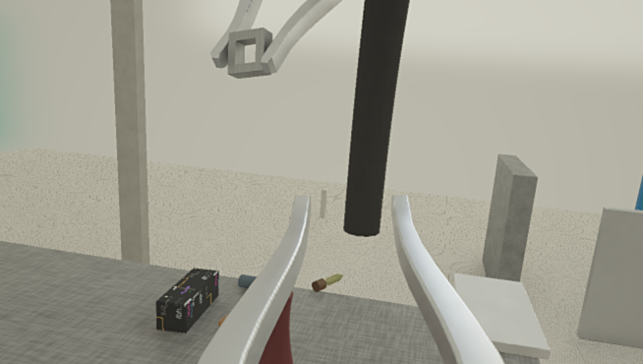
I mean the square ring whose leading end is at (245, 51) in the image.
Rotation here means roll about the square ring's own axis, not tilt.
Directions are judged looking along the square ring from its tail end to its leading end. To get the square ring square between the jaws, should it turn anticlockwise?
yes

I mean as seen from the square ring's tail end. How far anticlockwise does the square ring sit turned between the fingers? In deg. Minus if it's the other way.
-9.5
